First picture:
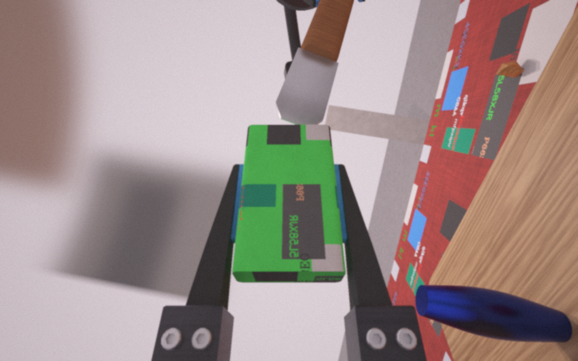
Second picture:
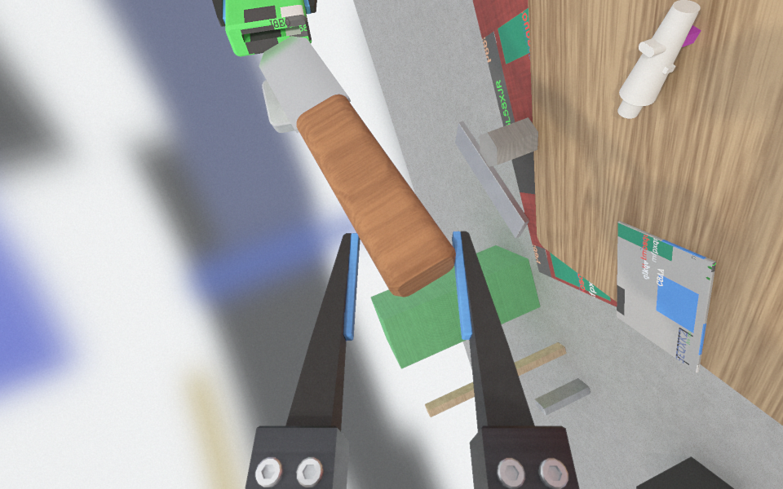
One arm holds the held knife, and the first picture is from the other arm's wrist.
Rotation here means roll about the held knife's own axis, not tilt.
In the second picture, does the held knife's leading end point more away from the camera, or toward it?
Away
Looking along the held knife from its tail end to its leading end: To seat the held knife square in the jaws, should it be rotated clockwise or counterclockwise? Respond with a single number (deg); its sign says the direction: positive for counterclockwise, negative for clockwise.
-13
